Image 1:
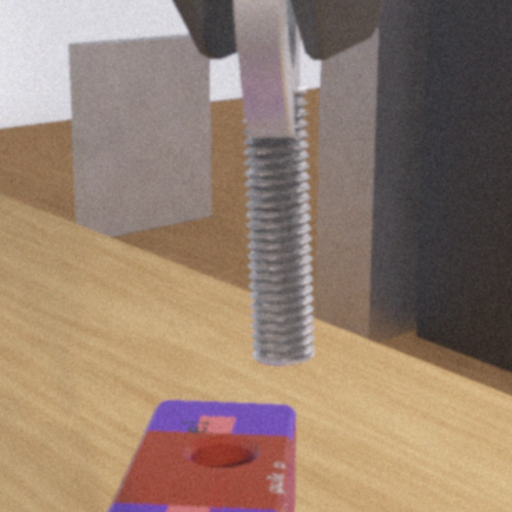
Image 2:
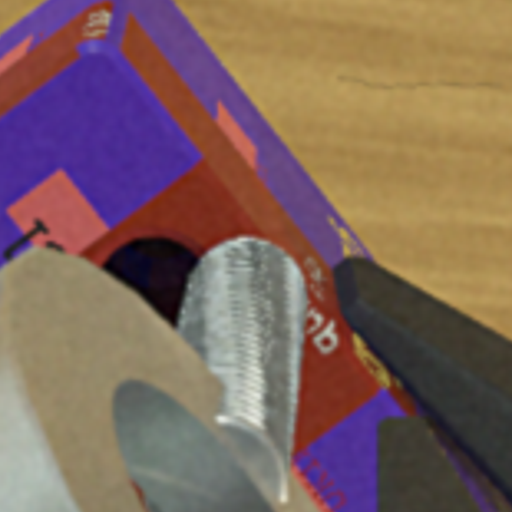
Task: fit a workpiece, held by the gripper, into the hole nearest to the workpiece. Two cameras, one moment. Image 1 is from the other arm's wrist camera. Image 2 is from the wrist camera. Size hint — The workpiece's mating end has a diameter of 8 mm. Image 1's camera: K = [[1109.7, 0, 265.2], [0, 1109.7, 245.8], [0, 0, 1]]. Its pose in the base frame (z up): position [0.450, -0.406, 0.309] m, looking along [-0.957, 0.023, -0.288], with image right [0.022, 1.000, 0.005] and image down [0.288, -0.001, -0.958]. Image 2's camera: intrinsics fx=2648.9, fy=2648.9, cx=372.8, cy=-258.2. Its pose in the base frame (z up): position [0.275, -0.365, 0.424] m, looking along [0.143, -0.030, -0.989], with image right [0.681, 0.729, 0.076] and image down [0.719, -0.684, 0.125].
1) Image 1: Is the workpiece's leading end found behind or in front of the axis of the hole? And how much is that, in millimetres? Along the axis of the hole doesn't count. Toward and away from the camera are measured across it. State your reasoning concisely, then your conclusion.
Image 1: tip at [283, 356], hole at [222, 451]
Image 2: tip at [247, 294], hole at [152, 296]
Let g be the gap along the axis, d the offset away from image 1's camera, and s the offset to the right in image 1
s ≈ 7.8 mm
In image 1 it looks 11.6 mm out along the axis: 0.91 g + 0.42 d - 0.01 s = 11.6
In image 2 it looks 6.2 mm across the axis (right is positive): -0.76 d + 0.65 s = 6.2
Solving: g = 13.5 mm, d = -1.5 mm
Answer: in front, 1.5 mm
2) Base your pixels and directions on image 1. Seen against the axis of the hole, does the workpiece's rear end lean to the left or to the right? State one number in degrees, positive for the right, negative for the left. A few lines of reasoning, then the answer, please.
Tip at [283, 356]
30 mm back along its center line: [275, 117]
If it were straight, that would be at [286, 118]
The difference has a component of 10.7 px to the left
At about 8.37 px/mm, that's 10.7 / 8.37 = 1.3 mm
Its rear end leans asin(1.3 / 30) = 2° that way, so its tip points to the right
Answer: -2
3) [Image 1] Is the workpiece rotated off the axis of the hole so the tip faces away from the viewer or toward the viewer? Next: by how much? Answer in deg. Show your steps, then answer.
Tip at [283, 356]
30 mm back along its center line: [275, 117]
If it were straight, that would be at [286, 118]
The difference has a component of 1.0 px away from the viewer
At about 1.12 px/mm, that's 1.0 / 1.12 = 0.9 mm
Its rear end leans asin(0.9 / 30) = 2° that way, so its tip points toward the viewer
Answer: toward, 2°
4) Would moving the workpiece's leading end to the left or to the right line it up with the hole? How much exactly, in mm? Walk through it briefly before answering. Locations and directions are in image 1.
Tip at [283, 356], hole at [222, 451]
Gap along the axis ≈ 13.5 mm
Pushed straight in, it lands at [282, 456]
Its miss has a component of 60.3 px to the right
Scale that way ≈ 7.74 px/mm
Offset = 60.3 / 7.74 = 7.8 mm
Answer: left, 7.8 mm
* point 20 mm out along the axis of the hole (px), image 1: [221, 303]
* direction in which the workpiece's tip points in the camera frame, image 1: [0.04, 0.98, 0.21]
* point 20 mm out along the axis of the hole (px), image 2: [141, 390]
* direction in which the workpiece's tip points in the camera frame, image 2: [0.01, -0.10, 1.00]
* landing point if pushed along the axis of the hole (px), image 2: [248, 237]
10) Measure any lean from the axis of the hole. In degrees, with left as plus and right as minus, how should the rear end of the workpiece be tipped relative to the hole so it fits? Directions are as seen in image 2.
-3°
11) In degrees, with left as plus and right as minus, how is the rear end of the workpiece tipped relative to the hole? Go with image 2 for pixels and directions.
+3°
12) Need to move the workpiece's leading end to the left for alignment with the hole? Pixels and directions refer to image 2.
yes
